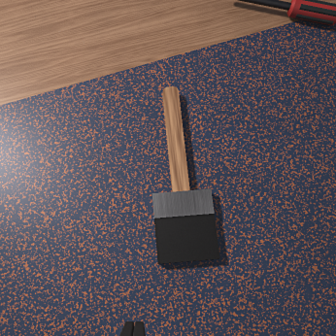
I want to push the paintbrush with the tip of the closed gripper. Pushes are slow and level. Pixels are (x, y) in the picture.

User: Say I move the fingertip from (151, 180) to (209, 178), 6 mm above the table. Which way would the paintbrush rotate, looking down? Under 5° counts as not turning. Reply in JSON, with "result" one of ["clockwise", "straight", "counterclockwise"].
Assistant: {"result": "clockwise"}
